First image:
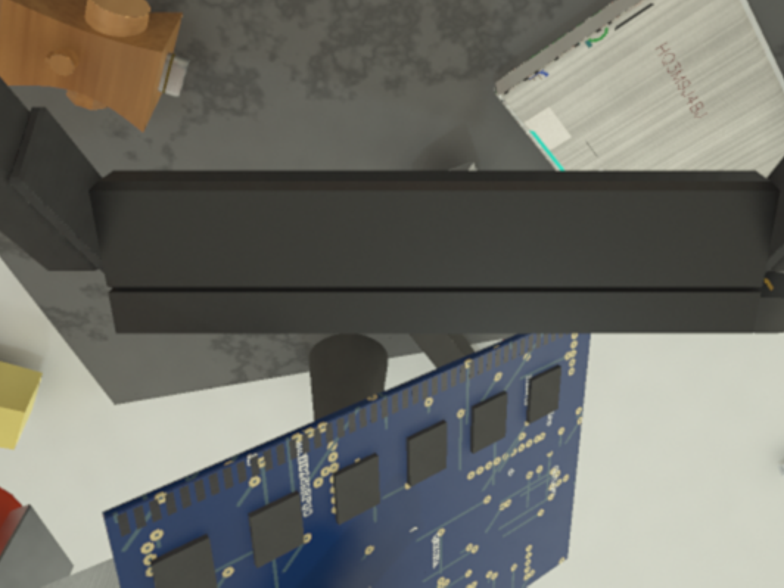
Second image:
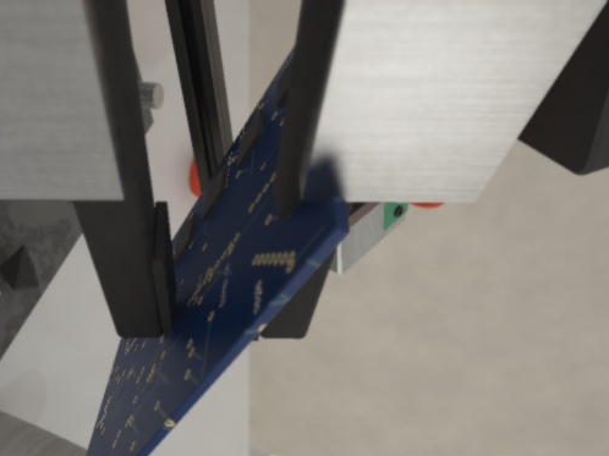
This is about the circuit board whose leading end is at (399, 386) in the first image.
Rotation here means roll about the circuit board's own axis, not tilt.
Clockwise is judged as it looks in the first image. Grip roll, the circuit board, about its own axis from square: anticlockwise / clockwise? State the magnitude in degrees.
Anticlockwise, 27.5°
